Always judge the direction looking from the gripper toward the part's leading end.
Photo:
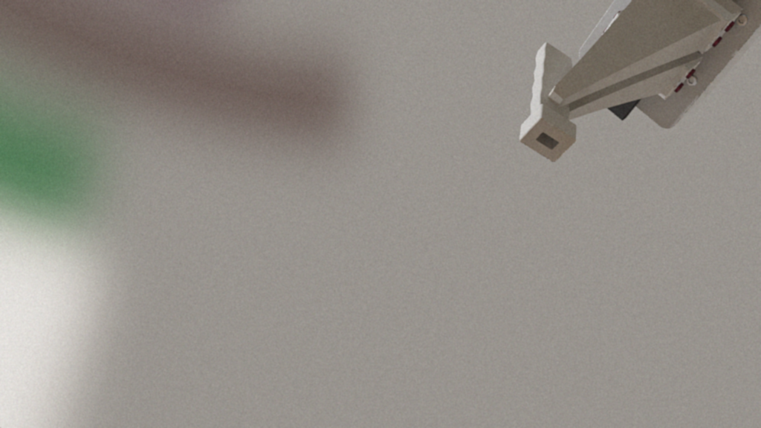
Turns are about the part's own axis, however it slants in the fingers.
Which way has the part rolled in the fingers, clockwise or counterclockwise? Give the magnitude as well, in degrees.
7° counterclockwise
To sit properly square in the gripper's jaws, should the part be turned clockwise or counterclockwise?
Clockwise
